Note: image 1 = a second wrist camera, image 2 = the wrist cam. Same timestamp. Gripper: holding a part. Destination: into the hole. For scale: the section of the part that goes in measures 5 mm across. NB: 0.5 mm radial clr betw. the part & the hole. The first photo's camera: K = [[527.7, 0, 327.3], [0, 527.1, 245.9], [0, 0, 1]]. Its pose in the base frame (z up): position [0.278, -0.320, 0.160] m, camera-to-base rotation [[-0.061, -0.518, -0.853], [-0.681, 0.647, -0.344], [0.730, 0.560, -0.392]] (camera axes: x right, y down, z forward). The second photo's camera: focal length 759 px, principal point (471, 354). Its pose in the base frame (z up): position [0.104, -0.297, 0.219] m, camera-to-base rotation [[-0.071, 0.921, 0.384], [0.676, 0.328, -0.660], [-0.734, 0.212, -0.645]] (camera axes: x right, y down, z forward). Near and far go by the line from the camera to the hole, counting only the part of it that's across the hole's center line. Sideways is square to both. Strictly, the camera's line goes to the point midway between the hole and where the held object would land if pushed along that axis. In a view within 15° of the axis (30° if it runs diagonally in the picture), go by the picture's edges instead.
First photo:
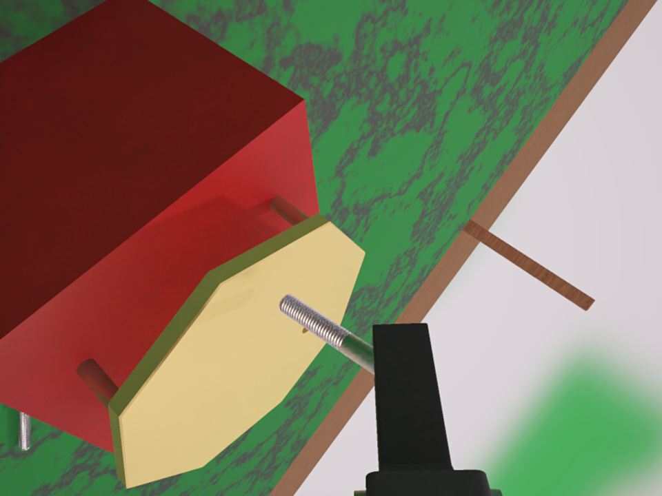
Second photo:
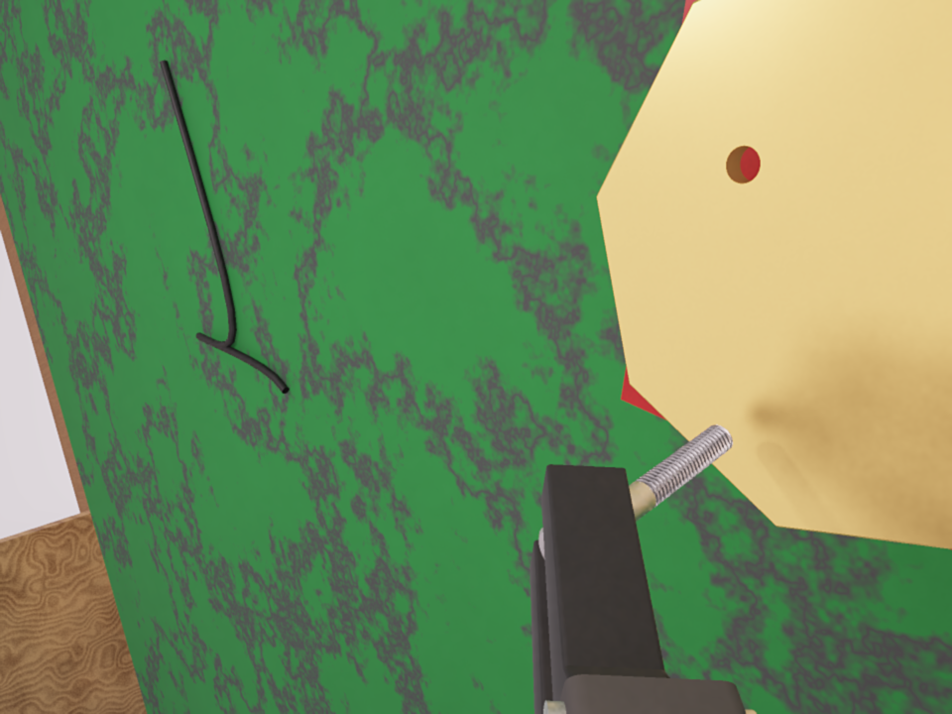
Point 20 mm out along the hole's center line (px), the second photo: (672, 171)
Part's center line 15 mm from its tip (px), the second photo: (663, 480)
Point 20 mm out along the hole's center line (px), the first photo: (355, 366)
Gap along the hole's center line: 6.9 mm
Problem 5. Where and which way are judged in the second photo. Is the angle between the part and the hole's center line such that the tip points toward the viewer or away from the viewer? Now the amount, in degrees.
10° toward
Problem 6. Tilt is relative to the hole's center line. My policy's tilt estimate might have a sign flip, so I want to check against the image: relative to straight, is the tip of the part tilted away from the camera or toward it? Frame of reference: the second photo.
The tip is tilted toward the camera.
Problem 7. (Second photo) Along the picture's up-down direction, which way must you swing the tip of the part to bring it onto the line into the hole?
Downward
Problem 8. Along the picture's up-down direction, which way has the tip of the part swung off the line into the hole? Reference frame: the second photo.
Upward
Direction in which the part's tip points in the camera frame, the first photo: [-0.73, -0.40, 0.55]
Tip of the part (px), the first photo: (285, 302)
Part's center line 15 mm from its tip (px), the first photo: (331, 332)
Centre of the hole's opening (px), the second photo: (742, 164)
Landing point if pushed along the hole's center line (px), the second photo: (741, 425)
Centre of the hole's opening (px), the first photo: (308, 326)
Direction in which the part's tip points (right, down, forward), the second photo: [0.77, -0.39, 0.51]
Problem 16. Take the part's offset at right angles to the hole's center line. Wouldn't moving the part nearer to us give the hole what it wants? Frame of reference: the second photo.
Yes
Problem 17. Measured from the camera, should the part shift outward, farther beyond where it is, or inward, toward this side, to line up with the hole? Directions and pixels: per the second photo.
Inward
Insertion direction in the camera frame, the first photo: [-0.73, -0.56, 0.39]
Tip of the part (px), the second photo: (720, 437)
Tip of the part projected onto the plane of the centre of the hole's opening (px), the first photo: (266, 285)
